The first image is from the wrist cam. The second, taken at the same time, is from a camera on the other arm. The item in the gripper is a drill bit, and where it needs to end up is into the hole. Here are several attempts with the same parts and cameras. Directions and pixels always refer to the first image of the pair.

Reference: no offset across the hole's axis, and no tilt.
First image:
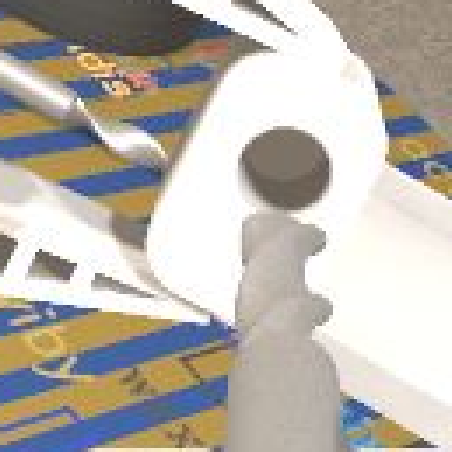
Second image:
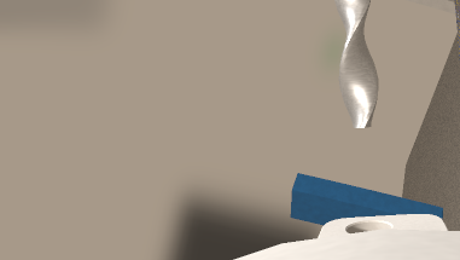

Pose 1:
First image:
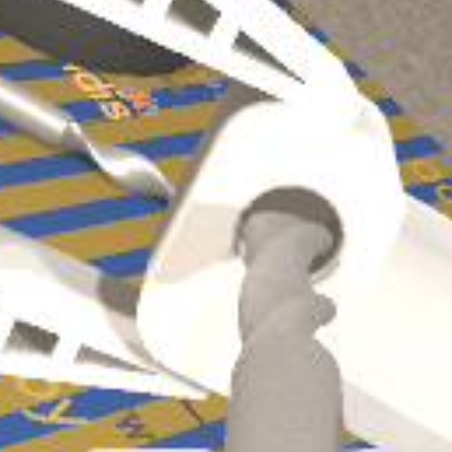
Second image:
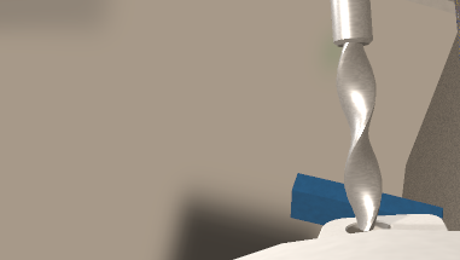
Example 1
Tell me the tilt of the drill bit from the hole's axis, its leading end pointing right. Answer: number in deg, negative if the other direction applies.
0.2
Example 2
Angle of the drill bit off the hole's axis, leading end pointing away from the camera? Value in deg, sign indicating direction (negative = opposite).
0.0
